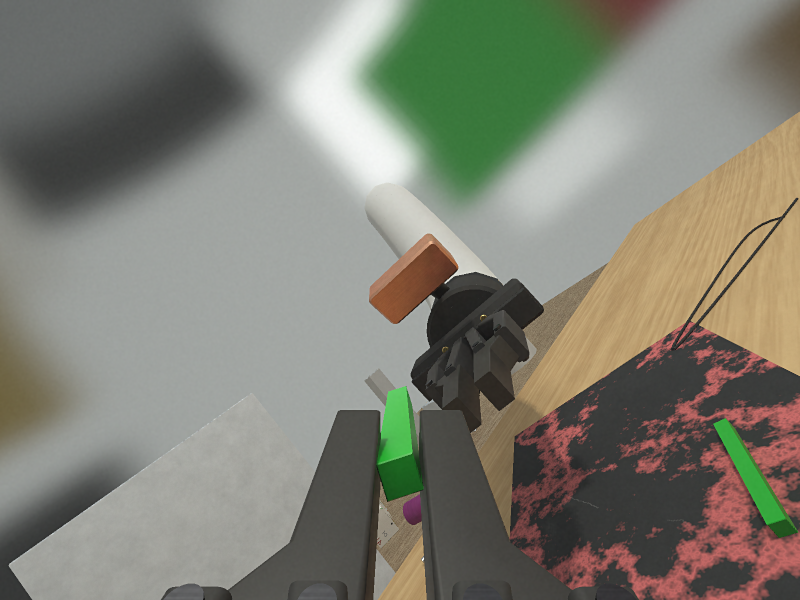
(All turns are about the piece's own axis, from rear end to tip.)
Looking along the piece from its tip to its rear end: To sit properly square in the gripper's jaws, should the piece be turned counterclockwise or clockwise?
Counterclockwise
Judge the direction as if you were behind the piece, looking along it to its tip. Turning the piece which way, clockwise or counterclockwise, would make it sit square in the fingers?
Clockwise
